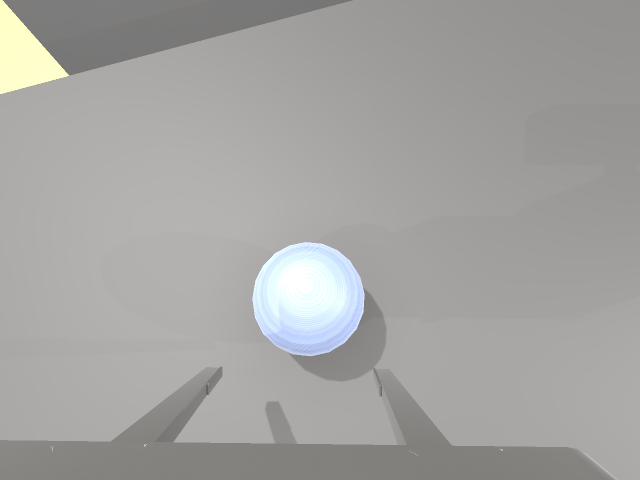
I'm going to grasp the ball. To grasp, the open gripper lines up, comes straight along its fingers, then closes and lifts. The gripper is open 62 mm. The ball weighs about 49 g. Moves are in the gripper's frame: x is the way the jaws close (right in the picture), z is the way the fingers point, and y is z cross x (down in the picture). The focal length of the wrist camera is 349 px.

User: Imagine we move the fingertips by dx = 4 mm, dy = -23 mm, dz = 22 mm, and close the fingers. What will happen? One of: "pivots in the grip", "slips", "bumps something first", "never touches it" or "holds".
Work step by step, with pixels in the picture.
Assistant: Open fingertips: (244, 306) and (374, 307)
Their height above the table: 30 mm
Way in: clear.
The fingers overlap it by 22 mm from their tips.
Width at the pads: 51 mm
Once gripped, the pads press on it about 15° from head-on.
Weight: about 49 g
Center of mass: (308, 297)
The pads can hold that.
Answer: holds
